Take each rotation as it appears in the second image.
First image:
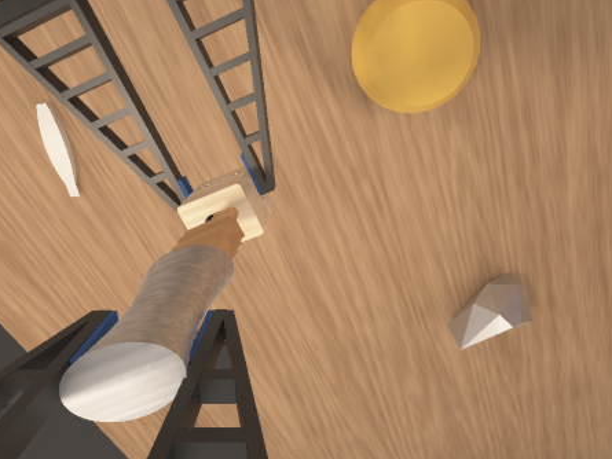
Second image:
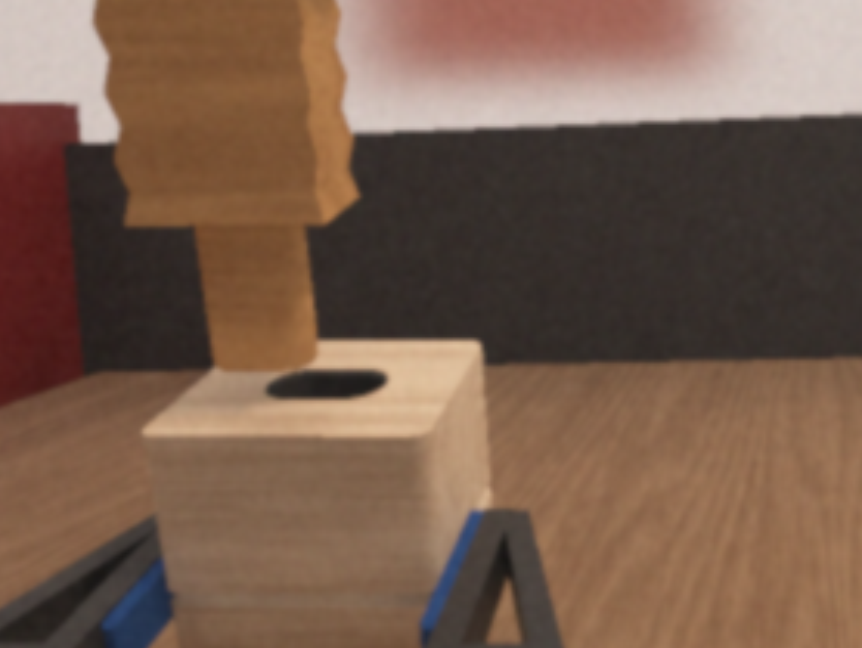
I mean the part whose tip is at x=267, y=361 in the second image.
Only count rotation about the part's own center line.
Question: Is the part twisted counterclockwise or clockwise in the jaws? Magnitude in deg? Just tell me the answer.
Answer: Counterclockwise, 24.6 degrees

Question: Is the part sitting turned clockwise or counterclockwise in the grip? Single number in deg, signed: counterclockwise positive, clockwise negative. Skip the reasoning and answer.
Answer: 24.6
